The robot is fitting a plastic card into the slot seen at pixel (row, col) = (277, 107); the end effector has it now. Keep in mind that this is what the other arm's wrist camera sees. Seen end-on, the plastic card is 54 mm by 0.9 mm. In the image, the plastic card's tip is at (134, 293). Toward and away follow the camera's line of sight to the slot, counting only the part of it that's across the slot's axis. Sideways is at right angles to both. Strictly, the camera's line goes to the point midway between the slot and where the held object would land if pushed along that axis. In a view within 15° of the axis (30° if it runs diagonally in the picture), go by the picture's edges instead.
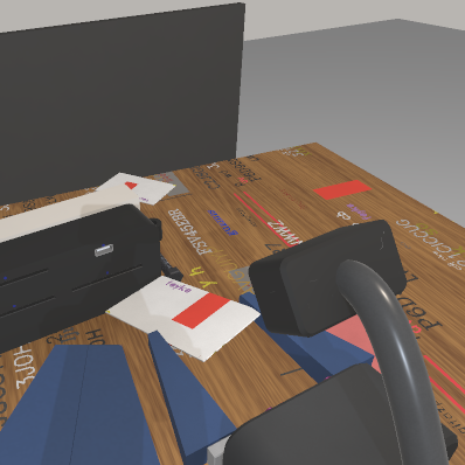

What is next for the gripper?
Swing the plastic card's tail end 20 deg left and 4 deg to the far side, pivoting on its tip. Move the plastic card 8.3 mm left and 4.5 mm to the near side. Then guide it straight in.
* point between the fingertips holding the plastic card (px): (199, 317)
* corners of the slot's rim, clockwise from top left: (72, 289), (141, 264), (141, 266), (72, 291)
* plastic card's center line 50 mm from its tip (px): (187, 315)
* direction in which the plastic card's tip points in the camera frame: [-0.67, -0.24, 0.71]
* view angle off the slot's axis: 41 deg
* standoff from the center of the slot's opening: 25.3 mm
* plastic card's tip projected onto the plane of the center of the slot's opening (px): (119, 274)
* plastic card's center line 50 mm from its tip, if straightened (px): (170, 338)
